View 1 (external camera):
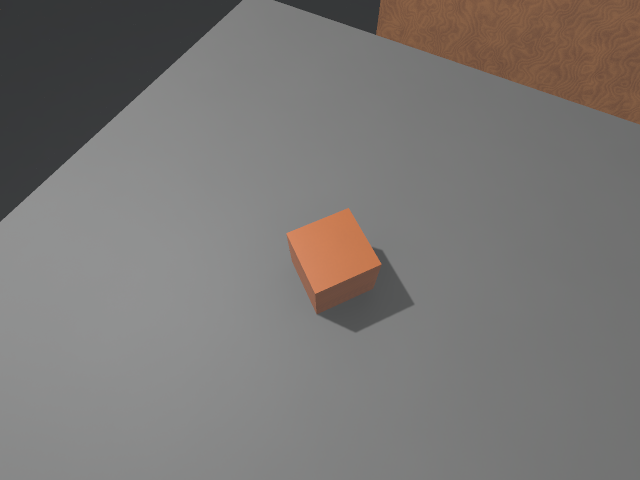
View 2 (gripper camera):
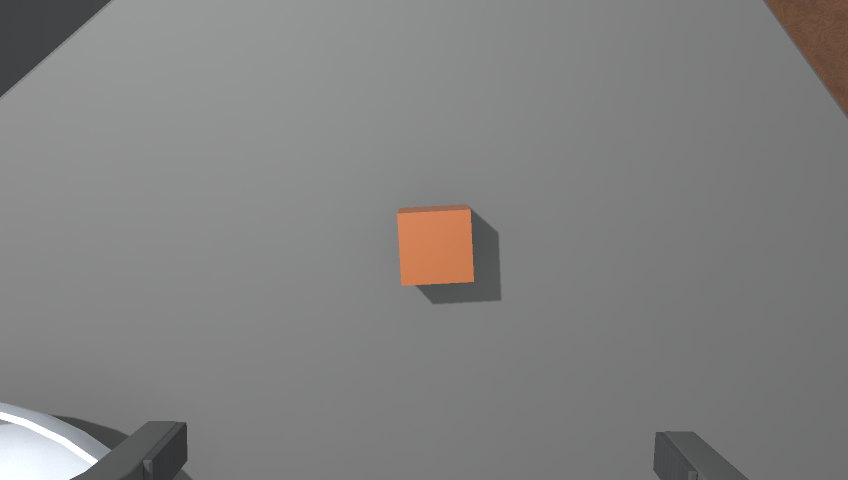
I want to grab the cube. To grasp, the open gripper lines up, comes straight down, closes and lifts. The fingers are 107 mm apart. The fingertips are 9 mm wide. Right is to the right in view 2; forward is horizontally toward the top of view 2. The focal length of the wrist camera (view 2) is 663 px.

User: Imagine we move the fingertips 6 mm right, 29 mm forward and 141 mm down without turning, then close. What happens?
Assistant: It's held firmly, and lifts cleanly.

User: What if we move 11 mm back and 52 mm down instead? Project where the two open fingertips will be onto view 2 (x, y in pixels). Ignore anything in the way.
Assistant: (248, 402) and (595, 409)

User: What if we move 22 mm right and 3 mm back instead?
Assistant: (282, 454) and (747, 463)

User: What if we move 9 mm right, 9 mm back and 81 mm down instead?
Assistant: (295, 368) and (598, 374)

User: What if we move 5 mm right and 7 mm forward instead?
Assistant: (207, 412) and (676, 421)
